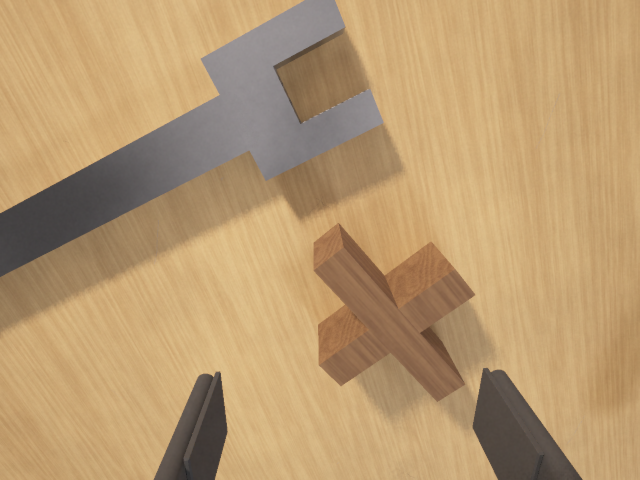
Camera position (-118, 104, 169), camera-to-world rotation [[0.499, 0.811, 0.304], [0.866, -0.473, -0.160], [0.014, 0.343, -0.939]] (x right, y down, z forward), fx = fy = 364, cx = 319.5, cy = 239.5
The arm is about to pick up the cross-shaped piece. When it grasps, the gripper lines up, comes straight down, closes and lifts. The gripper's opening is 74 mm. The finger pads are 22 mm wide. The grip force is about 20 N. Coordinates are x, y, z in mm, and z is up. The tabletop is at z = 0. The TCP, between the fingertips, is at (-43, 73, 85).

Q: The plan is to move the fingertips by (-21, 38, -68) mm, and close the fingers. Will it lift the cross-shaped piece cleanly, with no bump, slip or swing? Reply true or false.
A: false

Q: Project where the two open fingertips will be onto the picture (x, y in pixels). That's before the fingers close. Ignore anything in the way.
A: (305, 212) and (475, 211)

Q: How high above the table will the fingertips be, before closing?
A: 17 mm

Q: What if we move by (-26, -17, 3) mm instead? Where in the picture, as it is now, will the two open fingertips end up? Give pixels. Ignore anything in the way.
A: (115, 370) and (389, 367)

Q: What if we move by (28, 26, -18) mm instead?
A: (345, 385) and (554, 382)

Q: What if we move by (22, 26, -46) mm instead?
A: (332, 328) and (509, 326)

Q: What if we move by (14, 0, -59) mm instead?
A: (272, 323) and (433, 321)
